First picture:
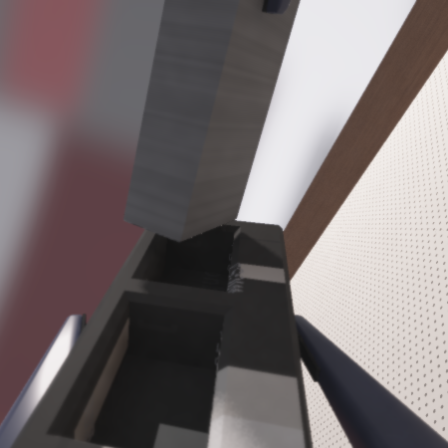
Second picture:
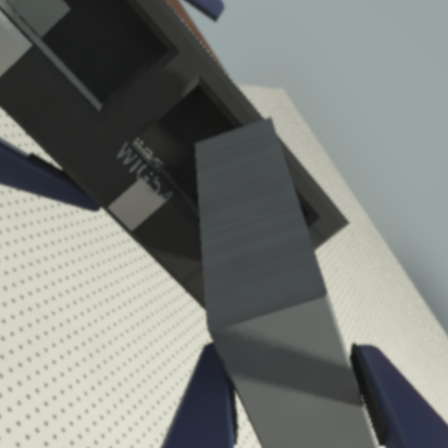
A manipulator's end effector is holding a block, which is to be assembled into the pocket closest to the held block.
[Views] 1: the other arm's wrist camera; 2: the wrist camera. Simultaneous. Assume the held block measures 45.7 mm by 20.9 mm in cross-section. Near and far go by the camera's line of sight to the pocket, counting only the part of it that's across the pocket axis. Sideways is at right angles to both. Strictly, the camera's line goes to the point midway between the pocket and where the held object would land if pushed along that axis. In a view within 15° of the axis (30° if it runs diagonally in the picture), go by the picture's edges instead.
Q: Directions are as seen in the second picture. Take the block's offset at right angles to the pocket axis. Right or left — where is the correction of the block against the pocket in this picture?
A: Left
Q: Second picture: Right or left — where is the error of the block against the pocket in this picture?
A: Right
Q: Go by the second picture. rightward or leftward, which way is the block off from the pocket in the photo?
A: rightward
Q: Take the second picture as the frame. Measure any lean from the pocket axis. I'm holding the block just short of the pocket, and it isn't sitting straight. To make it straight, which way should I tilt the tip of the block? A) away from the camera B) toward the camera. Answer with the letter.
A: A
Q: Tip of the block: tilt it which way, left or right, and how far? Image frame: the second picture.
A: 6.3° to the left
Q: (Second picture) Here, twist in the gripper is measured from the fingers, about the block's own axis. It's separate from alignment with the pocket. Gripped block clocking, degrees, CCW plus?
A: +21.8°
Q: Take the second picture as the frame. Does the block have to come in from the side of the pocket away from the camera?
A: Yes
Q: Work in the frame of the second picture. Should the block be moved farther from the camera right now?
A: No
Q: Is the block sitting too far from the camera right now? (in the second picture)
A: Yes
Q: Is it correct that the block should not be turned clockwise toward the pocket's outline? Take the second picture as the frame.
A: Yes
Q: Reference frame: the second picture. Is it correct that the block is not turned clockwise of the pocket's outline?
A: No
